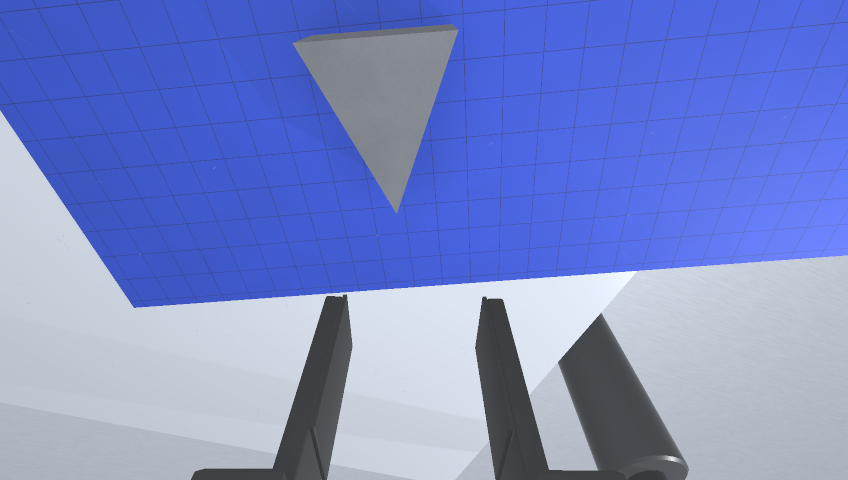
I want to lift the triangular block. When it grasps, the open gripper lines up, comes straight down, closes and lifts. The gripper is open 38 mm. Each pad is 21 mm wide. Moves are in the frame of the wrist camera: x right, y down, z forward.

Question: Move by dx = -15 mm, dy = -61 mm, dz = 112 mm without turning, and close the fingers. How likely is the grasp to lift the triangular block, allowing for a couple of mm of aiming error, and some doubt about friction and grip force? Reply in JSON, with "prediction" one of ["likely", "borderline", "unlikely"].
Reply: {"prediction": "borderline"}
